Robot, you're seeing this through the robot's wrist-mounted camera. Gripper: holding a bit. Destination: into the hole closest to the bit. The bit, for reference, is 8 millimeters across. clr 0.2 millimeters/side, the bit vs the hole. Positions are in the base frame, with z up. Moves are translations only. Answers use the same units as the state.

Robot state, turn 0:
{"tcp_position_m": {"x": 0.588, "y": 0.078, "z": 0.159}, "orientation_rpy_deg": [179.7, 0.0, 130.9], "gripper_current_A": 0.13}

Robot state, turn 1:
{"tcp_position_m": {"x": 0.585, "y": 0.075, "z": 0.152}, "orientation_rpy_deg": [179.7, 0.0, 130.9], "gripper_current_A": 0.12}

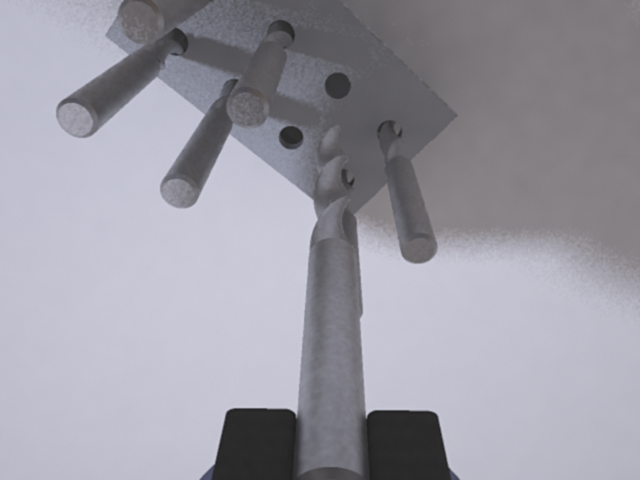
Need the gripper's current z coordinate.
0.152
